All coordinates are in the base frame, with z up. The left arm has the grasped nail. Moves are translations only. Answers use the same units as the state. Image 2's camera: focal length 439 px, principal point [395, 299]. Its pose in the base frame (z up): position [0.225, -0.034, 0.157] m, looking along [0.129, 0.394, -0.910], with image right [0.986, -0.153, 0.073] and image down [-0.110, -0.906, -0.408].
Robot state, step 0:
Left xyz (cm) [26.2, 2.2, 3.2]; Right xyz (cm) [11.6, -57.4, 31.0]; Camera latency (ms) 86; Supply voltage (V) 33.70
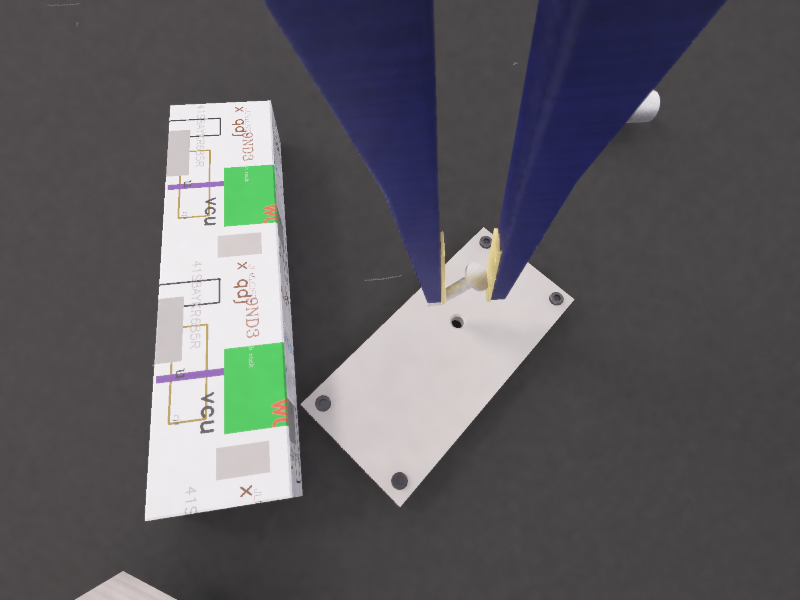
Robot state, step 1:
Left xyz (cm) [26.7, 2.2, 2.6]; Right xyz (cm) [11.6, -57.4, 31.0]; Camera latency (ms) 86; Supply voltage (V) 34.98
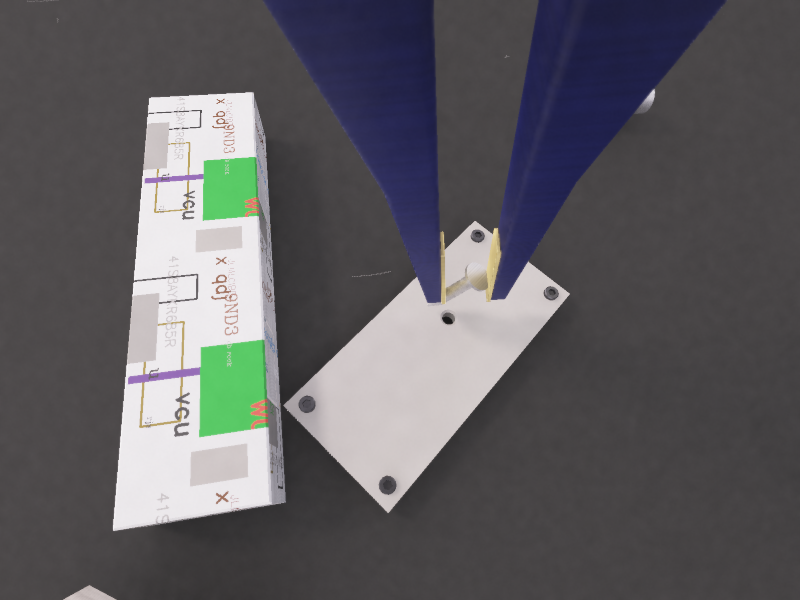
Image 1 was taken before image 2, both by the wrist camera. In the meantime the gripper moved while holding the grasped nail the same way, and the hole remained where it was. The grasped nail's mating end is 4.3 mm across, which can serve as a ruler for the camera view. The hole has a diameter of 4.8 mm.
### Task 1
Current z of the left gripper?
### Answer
2.6 cm

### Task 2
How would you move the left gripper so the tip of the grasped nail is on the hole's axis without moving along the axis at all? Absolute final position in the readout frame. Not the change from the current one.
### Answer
[27.5, 1.8, 2.6]

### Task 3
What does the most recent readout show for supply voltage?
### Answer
34.98 V
